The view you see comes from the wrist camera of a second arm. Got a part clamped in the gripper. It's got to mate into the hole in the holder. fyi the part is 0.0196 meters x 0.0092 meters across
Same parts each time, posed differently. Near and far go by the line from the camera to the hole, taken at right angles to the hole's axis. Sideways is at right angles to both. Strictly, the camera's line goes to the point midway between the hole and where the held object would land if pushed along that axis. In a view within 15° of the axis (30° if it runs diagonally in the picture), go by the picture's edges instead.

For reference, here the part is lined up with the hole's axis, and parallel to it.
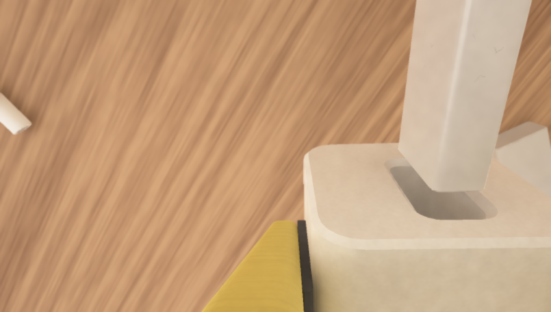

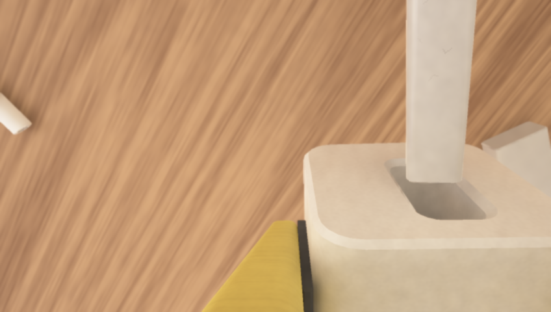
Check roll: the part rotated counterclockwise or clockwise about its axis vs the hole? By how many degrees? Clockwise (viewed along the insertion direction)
18° clockwise

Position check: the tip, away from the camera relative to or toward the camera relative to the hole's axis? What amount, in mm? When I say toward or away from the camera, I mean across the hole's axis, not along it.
2.7 mm away

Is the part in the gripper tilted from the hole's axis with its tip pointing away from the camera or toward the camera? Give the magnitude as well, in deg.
3° away

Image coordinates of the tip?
(430, 160)

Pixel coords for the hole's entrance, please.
(432, 183)

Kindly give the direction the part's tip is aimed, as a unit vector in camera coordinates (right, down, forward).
[0.16, 0.90, 0.40]

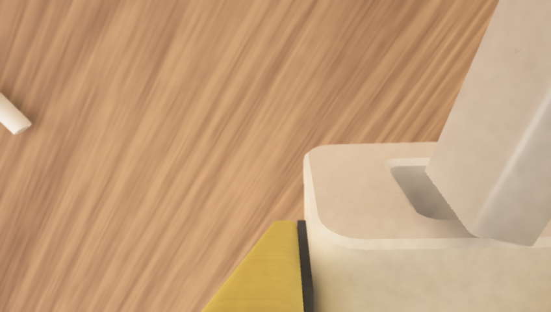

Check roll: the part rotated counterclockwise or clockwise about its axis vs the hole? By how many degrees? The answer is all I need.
3° clockwise

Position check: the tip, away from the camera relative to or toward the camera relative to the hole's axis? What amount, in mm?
11.4 mm toward

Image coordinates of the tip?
(469, 203)

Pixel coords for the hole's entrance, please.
(432, 183)

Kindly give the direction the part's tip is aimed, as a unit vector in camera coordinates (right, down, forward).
[-0.19, 0.89, 0.42]

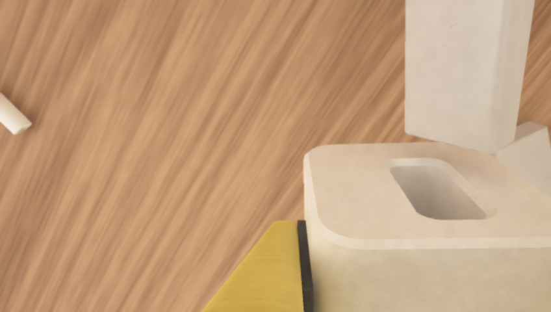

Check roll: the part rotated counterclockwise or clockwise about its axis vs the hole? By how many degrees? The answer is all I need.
34° counterclockwise

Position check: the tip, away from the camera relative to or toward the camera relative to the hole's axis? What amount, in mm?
10.3 mm away

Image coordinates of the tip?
(454, 136)

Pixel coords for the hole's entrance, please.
(432, 183)

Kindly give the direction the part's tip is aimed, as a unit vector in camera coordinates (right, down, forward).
[0.15, 0.91, 0.39]

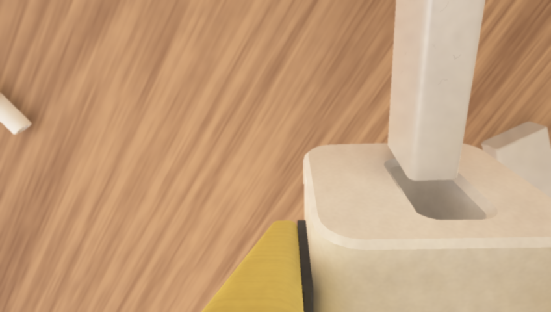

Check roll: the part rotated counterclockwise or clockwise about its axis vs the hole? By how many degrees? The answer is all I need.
3° clockwise

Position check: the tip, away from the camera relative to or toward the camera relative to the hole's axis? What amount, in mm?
6.3 mm away

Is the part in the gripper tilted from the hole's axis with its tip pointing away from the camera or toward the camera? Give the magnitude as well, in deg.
1° away

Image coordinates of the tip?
(418, 160)

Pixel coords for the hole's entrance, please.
(432, 183)

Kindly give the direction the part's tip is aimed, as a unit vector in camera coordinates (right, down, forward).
[0.08, 0.91, 0.40]

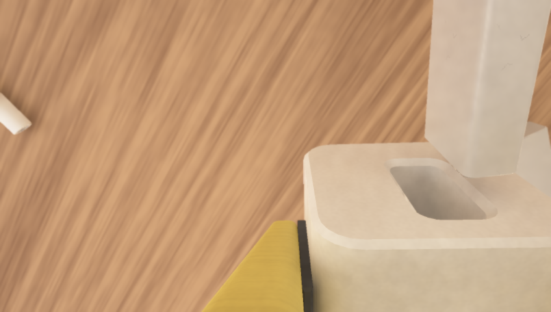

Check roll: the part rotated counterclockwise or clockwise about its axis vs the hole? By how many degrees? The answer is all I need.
0°

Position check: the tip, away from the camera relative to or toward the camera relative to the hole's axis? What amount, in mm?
5.3 mm away

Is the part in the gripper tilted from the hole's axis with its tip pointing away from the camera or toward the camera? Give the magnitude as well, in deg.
5° away

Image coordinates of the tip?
(464, 153)

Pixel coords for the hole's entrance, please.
(432, 183)

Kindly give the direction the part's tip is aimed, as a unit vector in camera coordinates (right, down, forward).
[0.14, 0.89, 0.44]

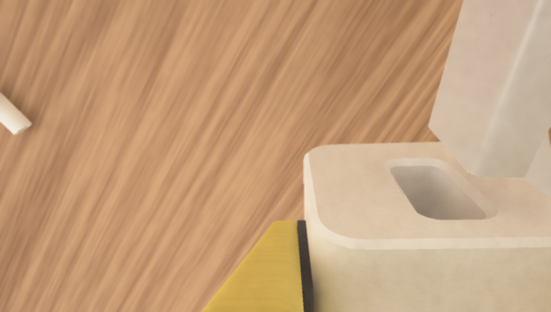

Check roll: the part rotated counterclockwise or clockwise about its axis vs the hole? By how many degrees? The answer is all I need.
0°

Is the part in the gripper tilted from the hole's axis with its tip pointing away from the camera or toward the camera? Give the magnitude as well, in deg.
5° away

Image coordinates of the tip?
(469, 149)

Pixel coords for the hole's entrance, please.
(432, 183)

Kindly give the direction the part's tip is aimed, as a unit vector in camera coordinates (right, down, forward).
[-0.01, 0.86, 0.51]

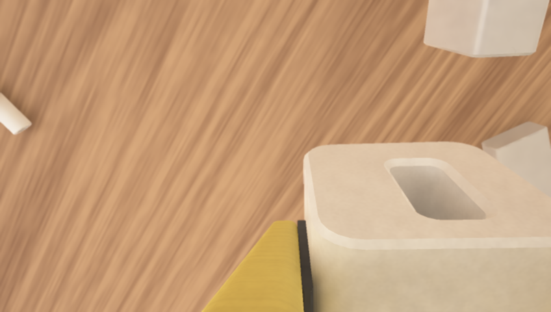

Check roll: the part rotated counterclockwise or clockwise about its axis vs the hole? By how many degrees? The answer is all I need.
0°

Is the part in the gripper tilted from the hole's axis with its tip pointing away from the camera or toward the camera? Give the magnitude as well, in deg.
1° away

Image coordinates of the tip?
(470, 48)

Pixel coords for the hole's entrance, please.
(432, 183)

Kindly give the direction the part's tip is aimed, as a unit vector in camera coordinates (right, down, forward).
[0.05, 0.91, 0.41]
